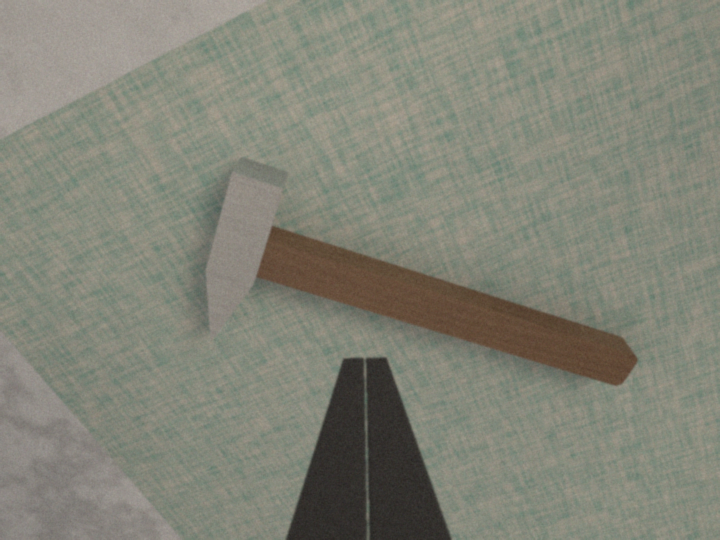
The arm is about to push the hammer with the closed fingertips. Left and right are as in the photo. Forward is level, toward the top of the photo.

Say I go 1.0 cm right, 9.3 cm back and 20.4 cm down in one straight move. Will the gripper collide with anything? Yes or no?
Yes
